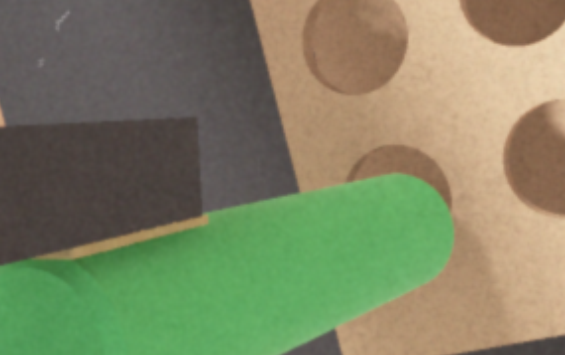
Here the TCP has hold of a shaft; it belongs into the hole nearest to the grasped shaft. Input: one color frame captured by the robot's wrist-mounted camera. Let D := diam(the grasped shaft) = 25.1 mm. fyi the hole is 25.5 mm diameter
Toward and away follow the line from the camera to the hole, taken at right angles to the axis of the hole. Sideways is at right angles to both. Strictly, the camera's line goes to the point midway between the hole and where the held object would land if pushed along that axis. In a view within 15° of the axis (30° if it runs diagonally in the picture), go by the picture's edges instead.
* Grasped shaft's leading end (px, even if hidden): [401, 230]
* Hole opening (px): [396, 200]
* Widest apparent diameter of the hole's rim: 112 px
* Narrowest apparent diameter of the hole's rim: 107 px
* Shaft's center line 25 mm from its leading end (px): [353, 247]
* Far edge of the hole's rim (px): [347, 220]
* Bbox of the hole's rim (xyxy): [343, 144, 451, 255]
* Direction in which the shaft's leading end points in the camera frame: [0.49, -0.08, 0.87]
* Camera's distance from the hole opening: 23.3 cm
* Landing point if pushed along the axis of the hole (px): [412, 225]
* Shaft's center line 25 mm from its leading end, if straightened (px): [366, 246]
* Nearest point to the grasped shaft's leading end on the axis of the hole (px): [384, 204]
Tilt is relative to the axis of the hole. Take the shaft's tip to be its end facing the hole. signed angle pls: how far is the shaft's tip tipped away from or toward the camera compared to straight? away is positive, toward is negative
-6°
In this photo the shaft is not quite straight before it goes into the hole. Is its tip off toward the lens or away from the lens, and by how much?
Toward the lens, 6°
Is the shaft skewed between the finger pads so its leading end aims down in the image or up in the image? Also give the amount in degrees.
0°
